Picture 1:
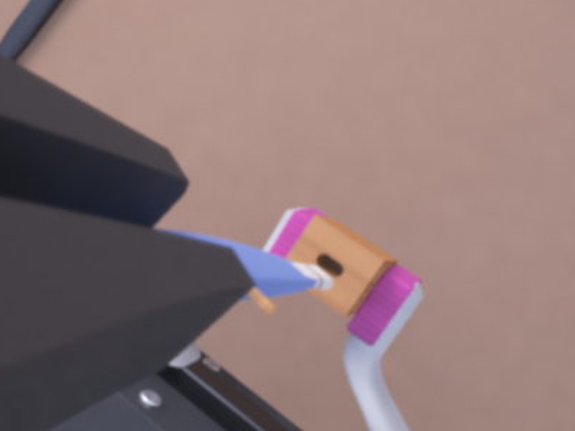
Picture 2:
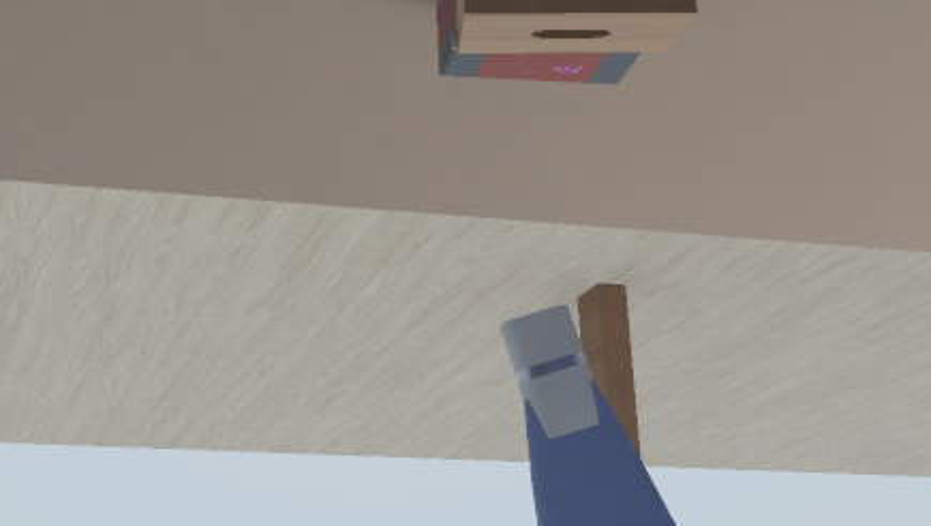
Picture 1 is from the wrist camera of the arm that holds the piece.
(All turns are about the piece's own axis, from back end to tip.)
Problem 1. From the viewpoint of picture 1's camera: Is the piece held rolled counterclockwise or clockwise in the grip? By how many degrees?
Counterclockwise, 17°
